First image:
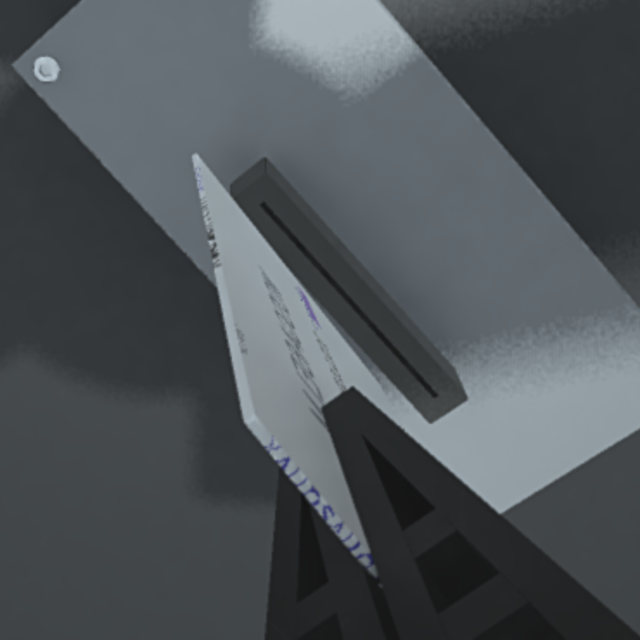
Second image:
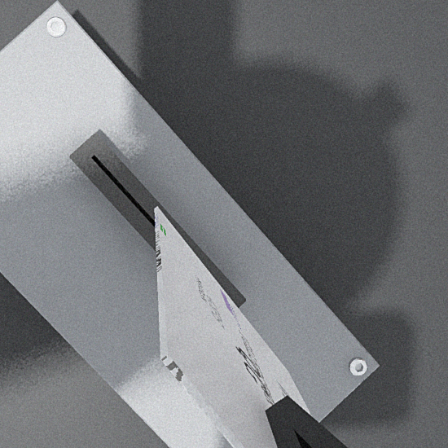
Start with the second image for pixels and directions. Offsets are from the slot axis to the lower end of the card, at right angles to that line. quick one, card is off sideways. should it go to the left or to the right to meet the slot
to the left

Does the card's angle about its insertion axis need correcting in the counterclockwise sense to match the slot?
Yes.

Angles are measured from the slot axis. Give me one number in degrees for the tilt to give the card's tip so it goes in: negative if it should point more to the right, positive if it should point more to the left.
+6°

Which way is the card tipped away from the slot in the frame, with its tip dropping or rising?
rising

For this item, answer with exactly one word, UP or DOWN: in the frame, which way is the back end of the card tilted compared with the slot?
DOWN

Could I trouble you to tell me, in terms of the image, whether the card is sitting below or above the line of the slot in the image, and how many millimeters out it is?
Below, 14 mm

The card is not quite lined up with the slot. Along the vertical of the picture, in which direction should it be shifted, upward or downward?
Upward
